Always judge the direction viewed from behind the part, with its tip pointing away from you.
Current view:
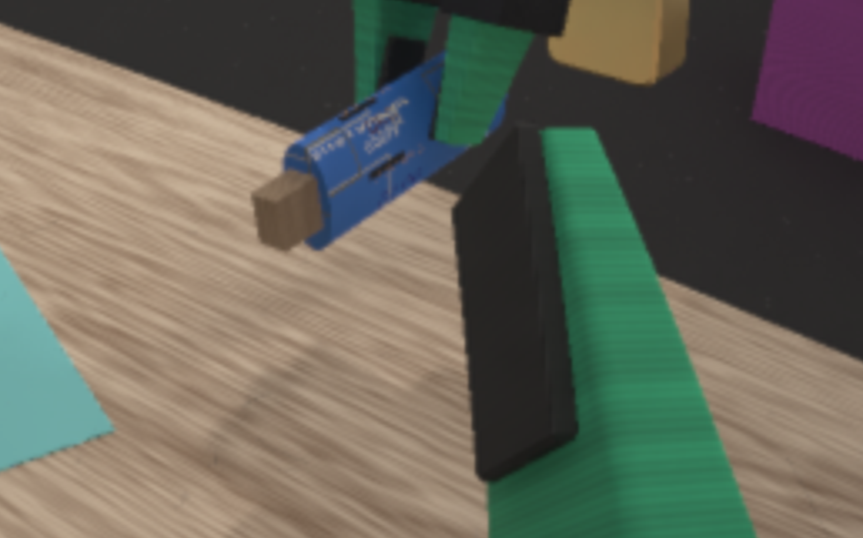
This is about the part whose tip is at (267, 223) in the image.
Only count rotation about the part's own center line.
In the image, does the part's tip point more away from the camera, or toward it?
Toward
